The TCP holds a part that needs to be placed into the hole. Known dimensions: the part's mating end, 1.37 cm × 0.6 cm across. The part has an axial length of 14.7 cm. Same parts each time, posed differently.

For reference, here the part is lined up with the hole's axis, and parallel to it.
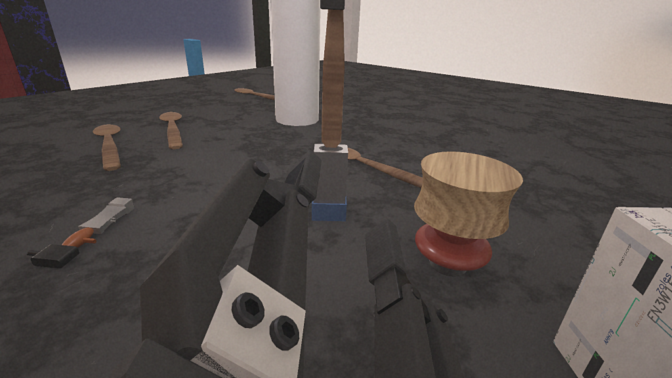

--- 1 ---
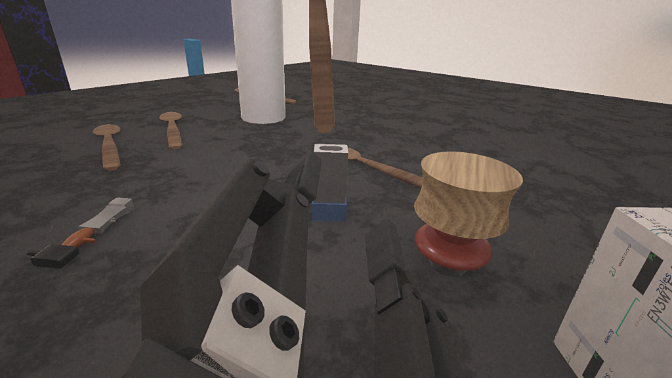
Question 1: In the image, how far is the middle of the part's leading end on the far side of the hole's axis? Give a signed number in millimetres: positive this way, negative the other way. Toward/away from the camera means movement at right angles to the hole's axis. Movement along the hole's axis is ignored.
-1.5

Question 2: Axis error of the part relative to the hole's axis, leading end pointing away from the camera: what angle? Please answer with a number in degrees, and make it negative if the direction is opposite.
-4

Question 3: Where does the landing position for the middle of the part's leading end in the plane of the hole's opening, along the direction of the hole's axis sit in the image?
(324, 148)

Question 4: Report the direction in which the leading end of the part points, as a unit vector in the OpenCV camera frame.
[0.04, 0.92, 0.38]

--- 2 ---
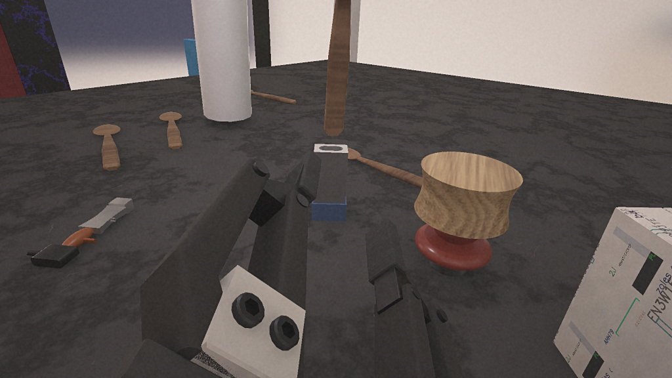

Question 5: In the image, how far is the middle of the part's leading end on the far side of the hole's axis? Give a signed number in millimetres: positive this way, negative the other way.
4.9

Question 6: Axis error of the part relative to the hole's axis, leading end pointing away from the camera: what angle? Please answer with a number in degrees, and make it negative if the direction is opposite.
2

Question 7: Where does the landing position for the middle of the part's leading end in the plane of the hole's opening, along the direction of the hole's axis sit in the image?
(332, 145)

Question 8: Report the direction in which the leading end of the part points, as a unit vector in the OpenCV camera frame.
[-0.08, 0.88, 0.47]

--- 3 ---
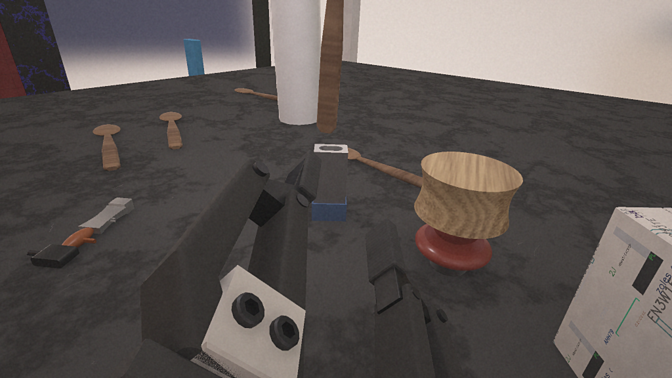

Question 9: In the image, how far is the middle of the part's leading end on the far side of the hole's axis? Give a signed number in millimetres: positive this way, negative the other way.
-3.6

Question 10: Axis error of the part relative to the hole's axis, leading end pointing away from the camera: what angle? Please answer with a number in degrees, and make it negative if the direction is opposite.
0

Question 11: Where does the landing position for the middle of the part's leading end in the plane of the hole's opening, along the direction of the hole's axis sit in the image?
(325, 149)

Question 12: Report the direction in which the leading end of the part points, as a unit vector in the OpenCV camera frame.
[-0.08, 0.89, 0.44]

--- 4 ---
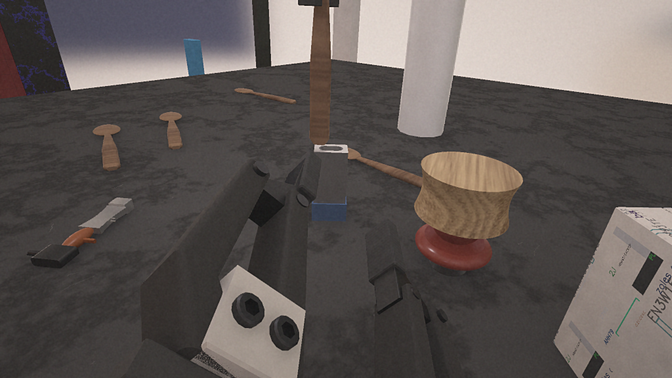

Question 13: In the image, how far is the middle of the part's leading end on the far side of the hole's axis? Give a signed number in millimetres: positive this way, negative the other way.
0.2

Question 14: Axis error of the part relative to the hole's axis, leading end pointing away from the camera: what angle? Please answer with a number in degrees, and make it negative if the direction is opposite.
-1

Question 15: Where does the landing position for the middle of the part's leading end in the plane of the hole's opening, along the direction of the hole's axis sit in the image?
(319, 147)

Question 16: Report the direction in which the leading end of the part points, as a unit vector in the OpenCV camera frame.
[-0.04, 0.90, 0.43]
